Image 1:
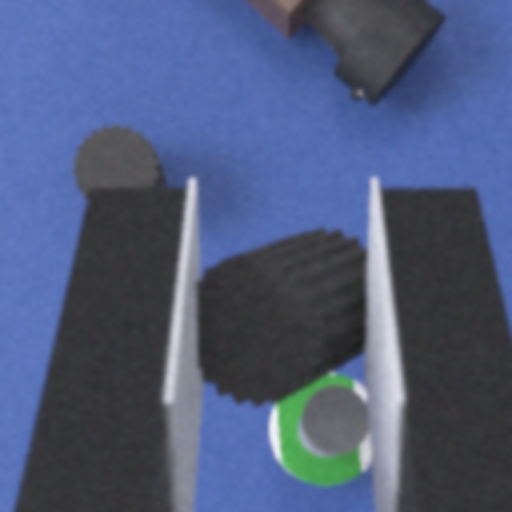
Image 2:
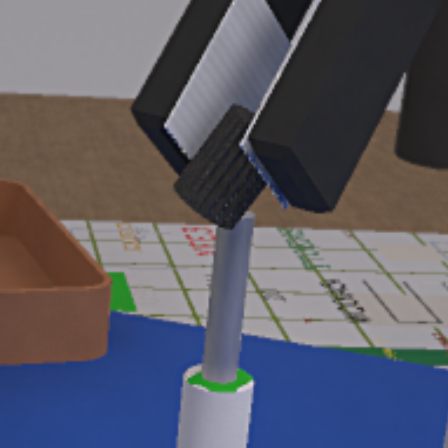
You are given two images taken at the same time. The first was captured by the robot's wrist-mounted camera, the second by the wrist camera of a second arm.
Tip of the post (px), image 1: (336, 419)
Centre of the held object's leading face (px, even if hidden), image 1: (328, 295)
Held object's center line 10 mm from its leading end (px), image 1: (290, 312)
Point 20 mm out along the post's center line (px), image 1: (343, 412)
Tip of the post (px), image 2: (236, 213)
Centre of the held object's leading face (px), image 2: (203, 206)
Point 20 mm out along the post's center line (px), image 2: (246, 118)
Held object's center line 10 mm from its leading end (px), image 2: (233, 167)
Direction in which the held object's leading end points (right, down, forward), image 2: [-0.56, 0.74, 0.37]
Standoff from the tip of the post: 4 mm
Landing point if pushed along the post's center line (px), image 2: (201, 225)
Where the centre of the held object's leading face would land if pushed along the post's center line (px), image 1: (327, 299)

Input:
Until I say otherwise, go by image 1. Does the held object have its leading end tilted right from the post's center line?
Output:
Yes

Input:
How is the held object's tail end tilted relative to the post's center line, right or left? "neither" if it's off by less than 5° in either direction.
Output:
Left

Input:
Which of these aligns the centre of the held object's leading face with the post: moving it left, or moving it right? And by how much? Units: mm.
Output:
1 mm right

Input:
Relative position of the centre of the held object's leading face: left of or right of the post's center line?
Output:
Left

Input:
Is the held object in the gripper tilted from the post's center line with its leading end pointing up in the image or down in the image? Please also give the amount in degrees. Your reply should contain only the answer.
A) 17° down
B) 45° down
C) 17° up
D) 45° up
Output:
C

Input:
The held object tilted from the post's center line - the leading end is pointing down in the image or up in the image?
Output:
Up

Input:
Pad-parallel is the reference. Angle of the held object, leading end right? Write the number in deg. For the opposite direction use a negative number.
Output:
25

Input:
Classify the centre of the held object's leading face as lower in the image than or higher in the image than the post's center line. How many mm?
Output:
13 mm higher

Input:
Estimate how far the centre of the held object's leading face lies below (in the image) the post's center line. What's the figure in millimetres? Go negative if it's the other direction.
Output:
-13

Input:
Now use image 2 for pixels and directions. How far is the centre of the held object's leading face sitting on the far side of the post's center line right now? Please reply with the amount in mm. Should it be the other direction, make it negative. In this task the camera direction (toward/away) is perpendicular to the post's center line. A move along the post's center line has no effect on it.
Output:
-12

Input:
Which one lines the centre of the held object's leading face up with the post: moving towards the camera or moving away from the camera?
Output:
Away
